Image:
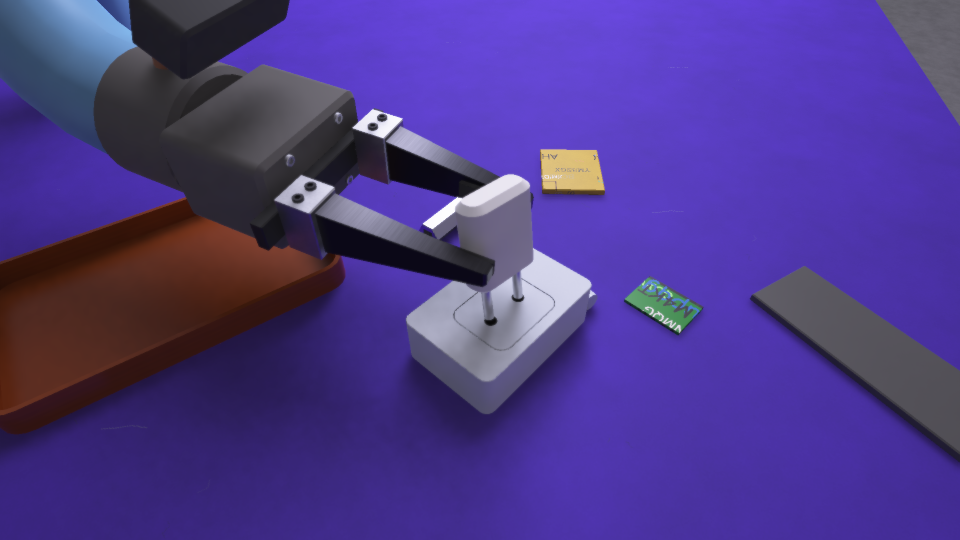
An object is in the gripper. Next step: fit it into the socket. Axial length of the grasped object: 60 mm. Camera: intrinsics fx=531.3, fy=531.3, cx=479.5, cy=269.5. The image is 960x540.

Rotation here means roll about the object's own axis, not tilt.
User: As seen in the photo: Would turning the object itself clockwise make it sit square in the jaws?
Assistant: no
